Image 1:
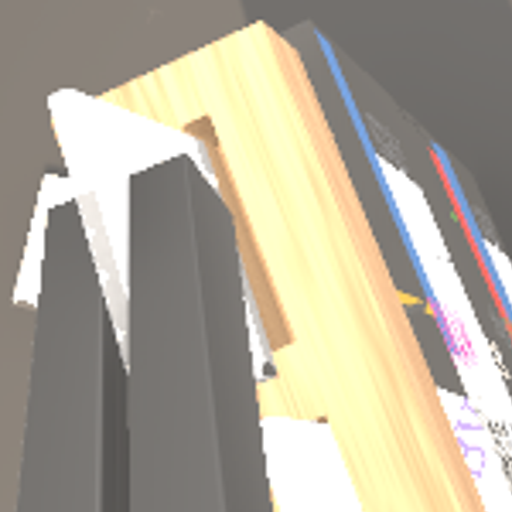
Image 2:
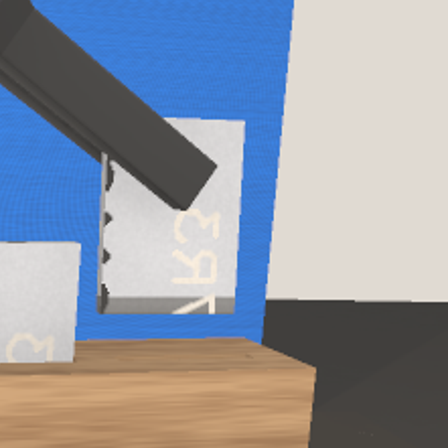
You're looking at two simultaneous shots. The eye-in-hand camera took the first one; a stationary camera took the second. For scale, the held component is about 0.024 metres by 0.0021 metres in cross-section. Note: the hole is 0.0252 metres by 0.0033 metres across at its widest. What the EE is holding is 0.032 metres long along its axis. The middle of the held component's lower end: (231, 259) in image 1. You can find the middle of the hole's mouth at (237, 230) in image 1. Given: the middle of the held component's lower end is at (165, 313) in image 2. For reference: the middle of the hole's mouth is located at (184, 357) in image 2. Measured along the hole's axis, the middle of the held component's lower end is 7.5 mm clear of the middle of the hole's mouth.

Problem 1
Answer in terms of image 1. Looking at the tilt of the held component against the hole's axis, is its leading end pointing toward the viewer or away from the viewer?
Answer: toward
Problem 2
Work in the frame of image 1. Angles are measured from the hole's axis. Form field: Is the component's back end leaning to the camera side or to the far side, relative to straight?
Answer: The back end leans 3° to the far side.
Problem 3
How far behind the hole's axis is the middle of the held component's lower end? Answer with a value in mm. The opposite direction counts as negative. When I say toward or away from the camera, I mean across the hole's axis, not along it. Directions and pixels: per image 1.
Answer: -3.0
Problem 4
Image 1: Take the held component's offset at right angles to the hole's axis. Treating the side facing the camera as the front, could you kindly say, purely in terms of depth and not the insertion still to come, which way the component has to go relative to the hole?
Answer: Toward the back
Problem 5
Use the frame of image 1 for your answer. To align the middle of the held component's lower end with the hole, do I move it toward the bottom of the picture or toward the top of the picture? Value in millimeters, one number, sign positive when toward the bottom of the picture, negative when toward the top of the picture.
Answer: -2.9
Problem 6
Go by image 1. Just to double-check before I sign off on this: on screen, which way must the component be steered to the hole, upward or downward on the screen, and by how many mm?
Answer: Upward, 2.9 mm
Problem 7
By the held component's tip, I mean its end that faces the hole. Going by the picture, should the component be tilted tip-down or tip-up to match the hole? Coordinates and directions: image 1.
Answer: tip-down
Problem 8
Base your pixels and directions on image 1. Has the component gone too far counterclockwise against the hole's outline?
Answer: No
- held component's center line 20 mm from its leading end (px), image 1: (152, 240)
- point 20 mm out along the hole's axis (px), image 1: (176, 203)
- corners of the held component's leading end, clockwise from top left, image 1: (186, 149), (204, 141), (280, 376), (260, 383)
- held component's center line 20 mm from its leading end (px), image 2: (171, 192)
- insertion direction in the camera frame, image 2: [-0.06, 0.97, 0.24]
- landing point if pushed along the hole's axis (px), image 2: (162, 357)
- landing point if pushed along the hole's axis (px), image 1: (252, 268)
